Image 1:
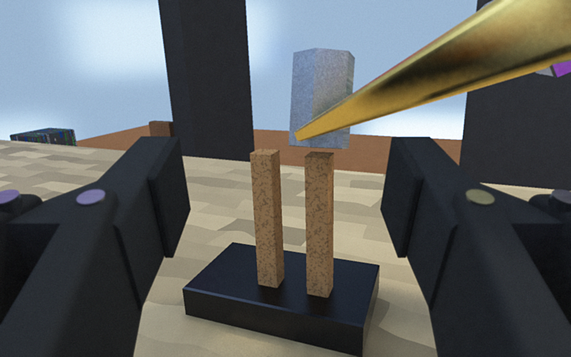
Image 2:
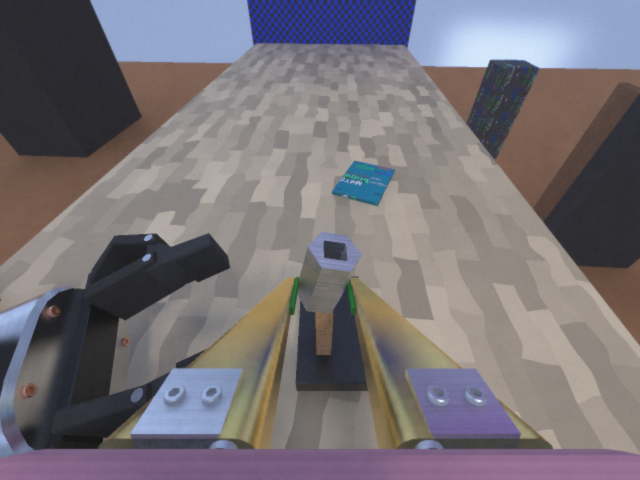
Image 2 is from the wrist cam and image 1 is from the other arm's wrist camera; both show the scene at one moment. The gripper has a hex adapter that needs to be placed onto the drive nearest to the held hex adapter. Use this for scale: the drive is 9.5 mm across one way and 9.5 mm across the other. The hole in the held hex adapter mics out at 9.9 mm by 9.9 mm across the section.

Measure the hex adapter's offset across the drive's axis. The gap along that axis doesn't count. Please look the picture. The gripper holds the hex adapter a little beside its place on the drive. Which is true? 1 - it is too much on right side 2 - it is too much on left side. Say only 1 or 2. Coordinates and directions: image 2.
2
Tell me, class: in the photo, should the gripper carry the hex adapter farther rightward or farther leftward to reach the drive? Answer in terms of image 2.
It should carry it farther rightward.
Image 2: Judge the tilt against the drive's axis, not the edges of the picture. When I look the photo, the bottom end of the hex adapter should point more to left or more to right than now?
right
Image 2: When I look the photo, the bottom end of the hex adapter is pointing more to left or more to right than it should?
left
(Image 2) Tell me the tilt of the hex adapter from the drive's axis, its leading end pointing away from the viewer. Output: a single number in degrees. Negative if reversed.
0.3
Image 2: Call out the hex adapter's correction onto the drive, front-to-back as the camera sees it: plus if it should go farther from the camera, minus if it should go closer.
+0.8 mm
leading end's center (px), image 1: [319, 147]
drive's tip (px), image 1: [319, 154]
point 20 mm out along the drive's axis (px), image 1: [319, 102]
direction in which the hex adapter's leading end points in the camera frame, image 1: [-0.05, 0.99, 0.11]
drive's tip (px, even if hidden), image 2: [324, 297]
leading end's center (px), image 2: [318, 294]
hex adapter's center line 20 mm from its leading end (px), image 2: [327, 270]
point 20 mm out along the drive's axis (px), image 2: [324, 273]
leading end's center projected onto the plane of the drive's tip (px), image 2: [318, 298]
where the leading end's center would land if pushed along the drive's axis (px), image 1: [319, 156]
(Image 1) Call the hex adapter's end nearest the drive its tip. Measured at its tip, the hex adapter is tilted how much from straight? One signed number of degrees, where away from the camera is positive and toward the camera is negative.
-11.6°
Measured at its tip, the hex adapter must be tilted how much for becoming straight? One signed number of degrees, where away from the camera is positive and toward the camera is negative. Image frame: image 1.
+11.6°
